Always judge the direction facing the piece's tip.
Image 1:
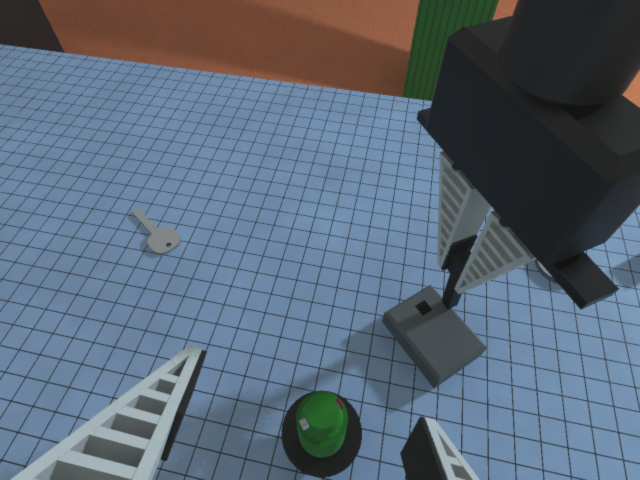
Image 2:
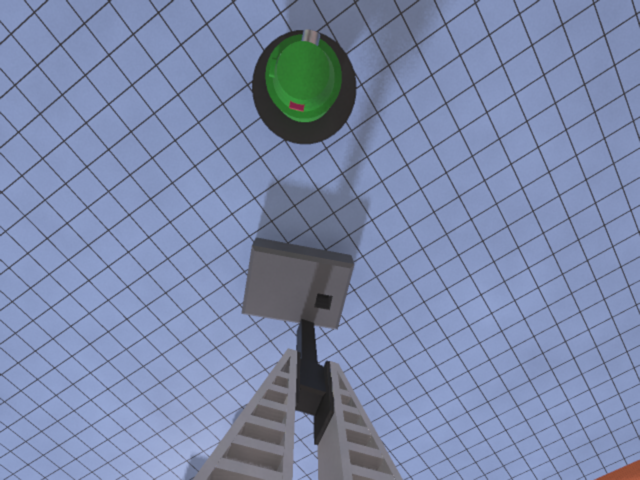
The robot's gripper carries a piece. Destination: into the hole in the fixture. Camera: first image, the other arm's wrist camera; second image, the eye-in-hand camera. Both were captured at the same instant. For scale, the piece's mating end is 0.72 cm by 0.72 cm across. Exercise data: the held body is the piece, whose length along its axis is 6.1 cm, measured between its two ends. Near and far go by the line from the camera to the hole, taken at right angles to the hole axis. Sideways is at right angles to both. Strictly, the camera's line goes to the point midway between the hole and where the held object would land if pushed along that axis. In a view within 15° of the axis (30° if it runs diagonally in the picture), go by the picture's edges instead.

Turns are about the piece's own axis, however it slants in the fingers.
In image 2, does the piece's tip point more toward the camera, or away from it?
Away
